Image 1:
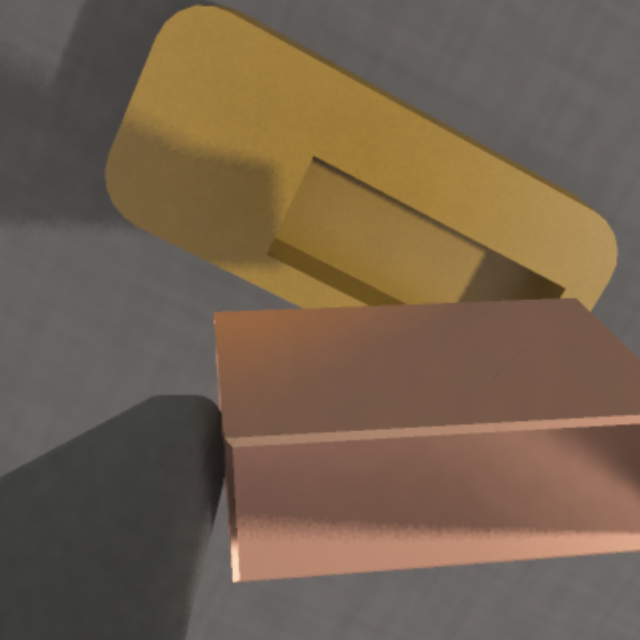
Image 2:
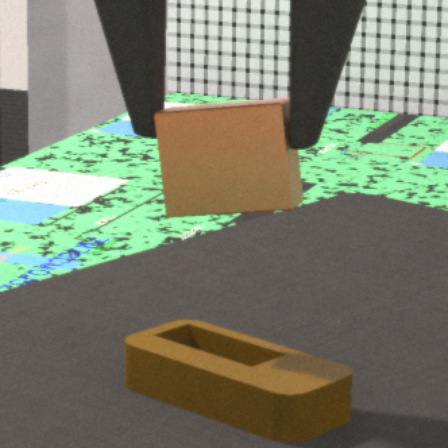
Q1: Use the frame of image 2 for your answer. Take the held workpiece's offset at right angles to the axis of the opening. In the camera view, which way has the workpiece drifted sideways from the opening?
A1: To the right
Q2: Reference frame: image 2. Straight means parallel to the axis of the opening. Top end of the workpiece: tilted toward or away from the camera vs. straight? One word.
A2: away
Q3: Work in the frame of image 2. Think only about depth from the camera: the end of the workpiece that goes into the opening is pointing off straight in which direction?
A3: Toward the camera
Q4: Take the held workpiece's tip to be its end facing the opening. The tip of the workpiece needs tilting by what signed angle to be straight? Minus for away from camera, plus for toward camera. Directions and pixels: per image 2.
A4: -6°
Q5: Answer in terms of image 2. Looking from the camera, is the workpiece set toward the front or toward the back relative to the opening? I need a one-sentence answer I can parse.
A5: It is set toward the front.
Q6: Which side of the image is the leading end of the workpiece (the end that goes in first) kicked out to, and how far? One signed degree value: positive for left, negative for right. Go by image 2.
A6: -7°
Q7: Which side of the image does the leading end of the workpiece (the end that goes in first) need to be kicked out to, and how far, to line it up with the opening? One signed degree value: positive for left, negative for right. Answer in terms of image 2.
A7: 7°
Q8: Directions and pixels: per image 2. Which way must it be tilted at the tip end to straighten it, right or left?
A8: left
